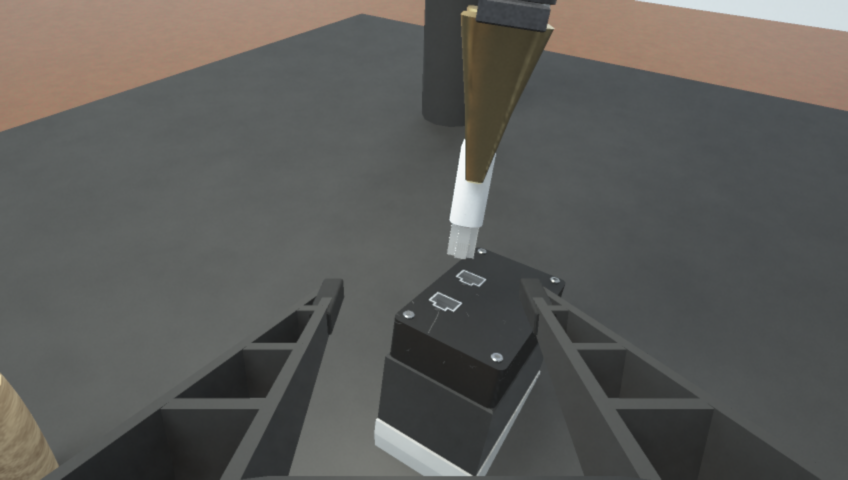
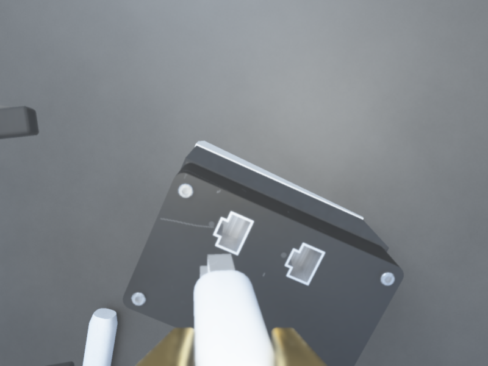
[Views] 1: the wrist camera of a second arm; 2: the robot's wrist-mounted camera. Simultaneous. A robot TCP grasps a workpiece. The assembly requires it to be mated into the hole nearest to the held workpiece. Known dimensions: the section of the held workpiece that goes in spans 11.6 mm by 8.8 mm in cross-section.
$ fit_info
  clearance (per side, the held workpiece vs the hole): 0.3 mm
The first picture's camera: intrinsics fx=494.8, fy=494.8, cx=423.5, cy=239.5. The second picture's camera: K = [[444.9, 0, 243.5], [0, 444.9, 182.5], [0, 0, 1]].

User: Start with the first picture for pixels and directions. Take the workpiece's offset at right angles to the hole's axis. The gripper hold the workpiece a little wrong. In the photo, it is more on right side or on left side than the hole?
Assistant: Right side
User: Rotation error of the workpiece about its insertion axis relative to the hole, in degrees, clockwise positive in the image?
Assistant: -24
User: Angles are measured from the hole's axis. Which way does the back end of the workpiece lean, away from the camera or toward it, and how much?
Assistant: Away from the camera, 7 degrees.
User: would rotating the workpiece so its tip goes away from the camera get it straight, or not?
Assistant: yes
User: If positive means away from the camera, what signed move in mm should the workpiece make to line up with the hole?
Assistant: +3.6 mm
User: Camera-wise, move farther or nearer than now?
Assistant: Farther
